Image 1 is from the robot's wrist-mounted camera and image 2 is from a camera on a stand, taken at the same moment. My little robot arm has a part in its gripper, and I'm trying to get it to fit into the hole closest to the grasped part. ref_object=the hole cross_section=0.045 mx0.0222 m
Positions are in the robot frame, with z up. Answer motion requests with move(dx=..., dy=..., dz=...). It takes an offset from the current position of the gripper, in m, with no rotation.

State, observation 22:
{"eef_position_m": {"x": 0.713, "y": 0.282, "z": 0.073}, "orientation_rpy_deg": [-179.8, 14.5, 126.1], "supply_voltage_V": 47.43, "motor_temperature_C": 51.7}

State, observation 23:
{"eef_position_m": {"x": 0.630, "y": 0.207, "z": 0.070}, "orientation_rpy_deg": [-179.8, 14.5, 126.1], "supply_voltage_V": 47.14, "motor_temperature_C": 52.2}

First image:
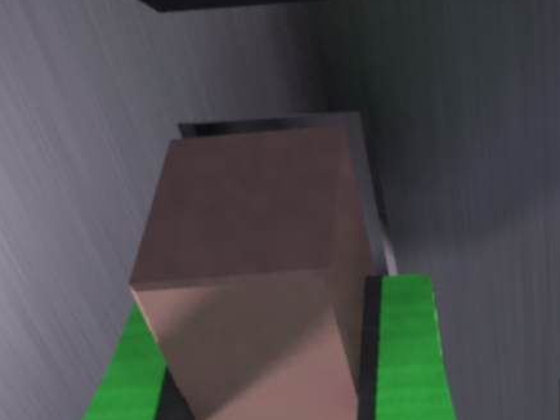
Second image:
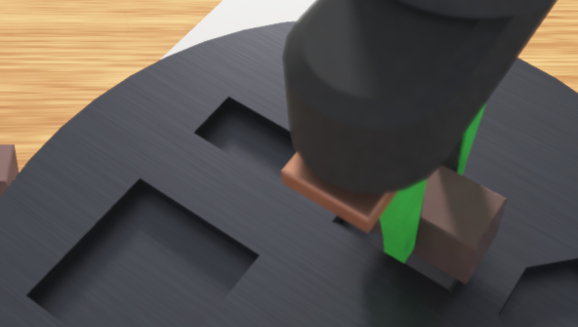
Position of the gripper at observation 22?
{"x": 0.713, "y": 0.282, "z": 0.073}
